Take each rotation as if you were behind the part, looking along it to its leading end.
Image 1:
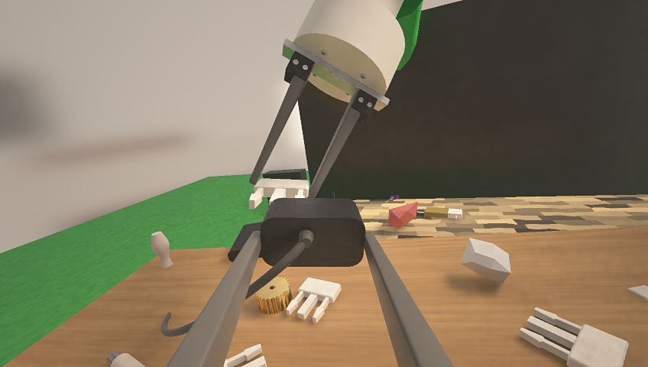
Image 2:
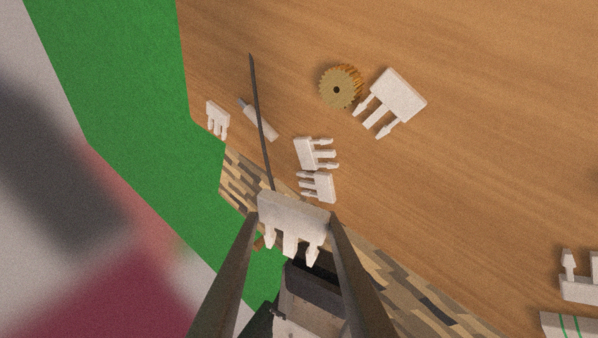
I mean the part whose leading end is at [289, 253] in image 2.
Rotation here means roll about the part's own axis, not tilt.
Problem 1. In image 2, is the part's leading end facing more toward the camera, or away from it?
Away
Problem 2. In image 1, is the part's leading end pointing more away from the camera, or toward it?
Toward
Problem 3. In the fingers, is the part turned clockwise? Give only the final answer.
Yes
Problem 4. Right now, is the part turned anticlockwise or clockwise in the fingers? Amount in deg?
25 degrees clockwise
